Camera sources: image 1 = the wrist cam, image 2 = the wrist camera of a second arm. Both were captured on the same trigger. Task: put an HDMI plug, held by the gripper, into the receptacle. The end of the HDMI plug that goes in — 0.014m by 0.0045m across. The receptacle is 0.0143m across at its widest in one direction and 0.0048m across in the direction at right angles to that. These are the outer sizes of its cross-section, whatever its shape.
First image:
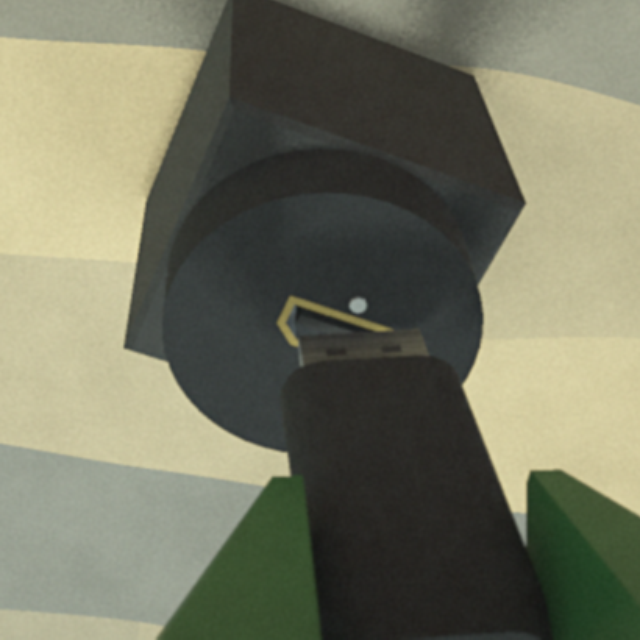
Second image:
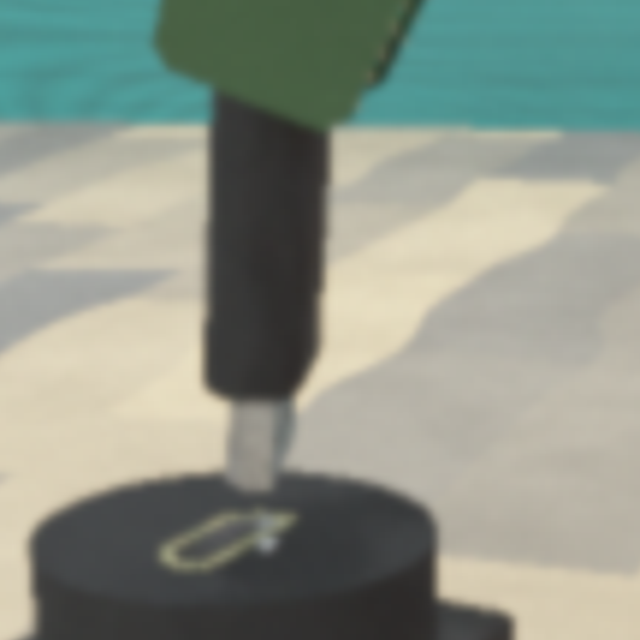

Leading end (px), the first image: (358, 347)
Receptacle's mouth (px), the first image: (340, 336)
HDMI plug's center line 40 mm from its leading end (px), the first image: (423, 594)
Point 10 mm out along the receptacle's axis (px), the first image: (346, 387)
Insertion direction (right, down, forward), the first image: [0.00, -0.50, 0.87]
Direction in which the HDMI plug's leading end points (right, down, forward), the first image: [-0.06, -0.42, 0.91]
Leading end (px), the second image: (258, 464)
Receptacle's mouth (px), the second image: (222, 538)
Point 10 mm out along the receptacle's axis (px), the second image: (217, 437)
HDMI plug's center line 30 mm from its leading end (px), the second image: (272, 140)
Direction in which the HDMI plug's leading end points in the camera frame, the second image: [-0.04, 0.92, 0.40]
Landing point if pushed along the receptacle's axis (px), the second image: (261, 544)
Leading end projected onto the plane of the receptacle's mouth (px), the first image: (353, 308)
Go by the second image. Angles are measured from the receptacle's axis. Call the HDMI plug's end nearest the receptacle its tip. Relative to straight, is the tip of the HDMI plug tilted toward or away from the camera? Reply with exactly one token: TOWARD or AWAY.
AWAY
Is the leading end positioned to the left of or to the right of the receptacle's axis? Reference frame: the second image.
Right
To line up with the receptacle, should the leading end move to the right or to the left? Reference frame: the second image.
Left
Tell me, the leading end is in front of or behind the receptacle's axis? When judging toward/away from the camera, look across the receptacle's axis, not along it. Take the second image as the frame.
In front
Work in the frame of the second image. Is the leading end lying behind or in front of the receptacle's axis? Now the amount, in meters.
In front, 0.002 m
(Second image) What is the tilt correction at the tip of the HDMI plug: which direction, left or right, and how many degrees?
Right, 4°
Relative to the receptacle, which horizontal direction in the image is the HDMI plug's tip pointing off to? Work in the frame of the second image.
Left
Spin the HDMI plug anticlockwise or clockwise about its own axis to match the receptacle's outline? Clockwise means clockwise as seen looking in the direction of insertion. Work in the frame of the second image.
Clockwise
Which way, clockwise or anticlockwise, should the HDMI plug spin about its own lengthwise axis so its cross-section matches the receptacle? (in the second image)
Clockwise
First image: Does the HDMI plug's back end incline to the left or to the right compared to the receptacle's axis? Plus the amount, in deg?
Right, 4°
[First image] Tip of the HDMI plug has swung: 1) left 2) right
1
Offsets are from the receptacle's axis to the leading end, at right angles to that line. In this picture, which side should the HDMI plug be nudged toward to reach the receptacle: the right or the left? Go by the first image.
It should be nudged toward the left.
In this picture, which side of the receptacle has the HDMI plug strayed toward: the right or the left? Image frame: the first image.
It has strayed toward the right.
